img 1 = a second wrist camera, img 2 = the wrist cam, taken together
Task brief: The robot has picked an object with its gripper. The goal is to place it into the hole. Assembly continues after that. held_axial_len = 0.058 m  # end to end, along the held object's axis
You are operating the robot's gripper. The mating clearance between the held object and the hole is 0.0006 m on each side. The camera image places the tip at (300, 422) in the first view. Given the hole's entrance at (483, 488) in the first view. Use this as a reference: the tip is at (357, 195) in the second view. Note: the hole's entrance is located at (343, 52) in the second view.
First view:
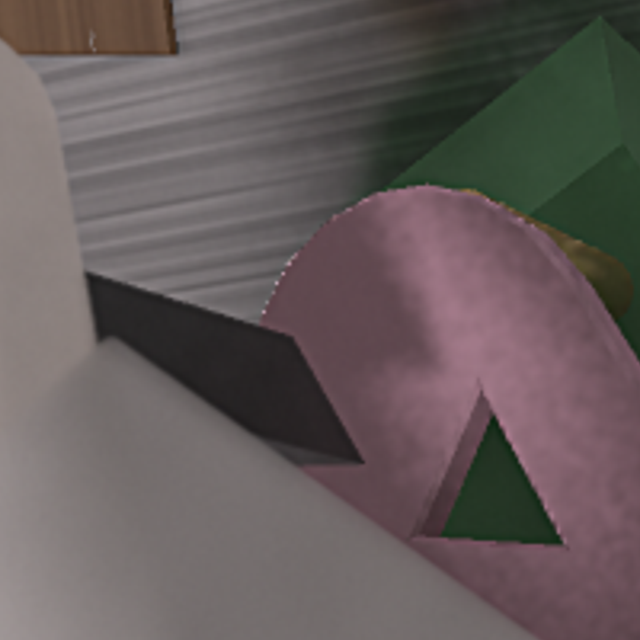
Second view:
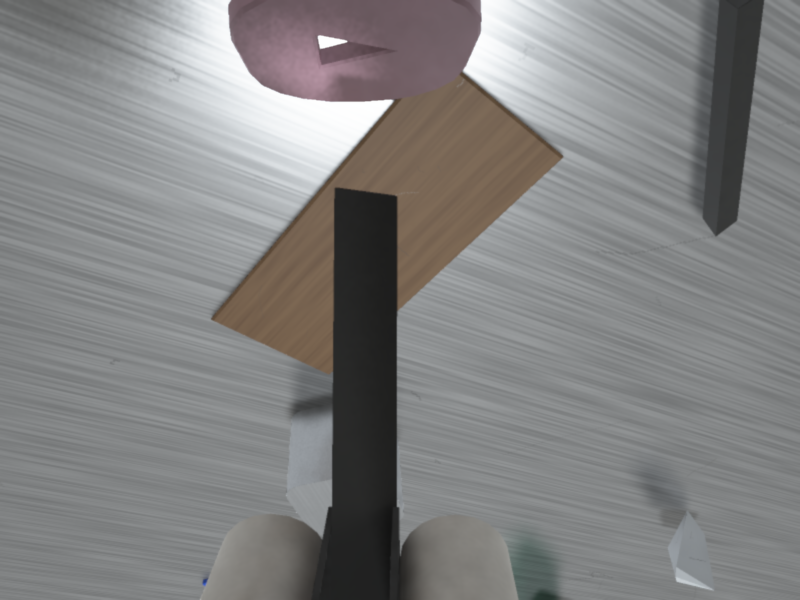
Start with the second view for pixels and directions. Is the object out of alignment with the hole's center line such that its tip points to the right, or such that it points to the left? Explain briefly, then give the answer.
Tip at (357, 195)
30 mm back along its center line: (356, 448)
If it were straight, that would be at (369, 443)
The difference has a component of 12.8 px to the left
At about 8.43 px/mm, that's 12.8 / 8.43 = 1.5 mm
Its back end leans asin(1.5 / 30) = 3° that way, so its tip points to the right
Answer: right
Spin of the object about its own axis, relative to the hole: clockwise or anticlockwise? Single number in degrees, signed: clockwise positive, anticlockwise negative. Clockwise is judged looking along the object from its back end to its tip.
-4
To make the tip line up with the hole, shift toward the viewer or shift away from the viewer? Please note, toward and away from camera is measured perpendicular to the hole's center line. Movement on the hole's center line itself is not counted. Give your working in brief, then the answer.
The second view: tip at (357, 195), hole at (343, 52)
The first view: tip at (300, 422), hole at (483, 488)
Let g be the gap along the axis, d the offset away from the second view's camera, and s the offset to the right in the second view
s ≈ 0.9 mm
In the second view it looks 16.0 mm out along the axis: 0.94 g + 0.34 d = 16.0
In the first view it looks -0.2 mm across the axis (down is positive): -0.73 d + 0.68 s = -0.2
Solving: g = 16.6 mm, d = 1.1 mm
Answer: toward
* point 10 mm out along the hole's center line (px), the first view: (388, 455)
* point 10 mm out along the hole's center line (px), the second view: (347, 137)
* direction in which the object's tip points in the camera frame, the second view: [0.00, -1.00, 0.08]
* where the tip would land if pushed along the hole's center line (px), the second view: (351, 55)
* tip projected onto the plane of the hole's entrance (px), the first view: (463, 477)
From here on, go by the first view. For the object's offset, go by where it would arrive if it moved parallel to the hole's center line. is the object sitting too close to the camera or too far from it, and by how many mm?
too far from the camera, 1.5 mm
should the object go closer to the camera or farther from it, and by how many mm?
closer to the camera, 1.5 mm
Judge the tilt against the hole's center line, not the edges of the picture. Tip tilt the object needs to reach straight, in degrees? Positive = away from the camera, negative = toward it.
-6°
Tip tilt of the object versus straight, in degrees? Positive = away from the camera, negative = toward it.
+6°
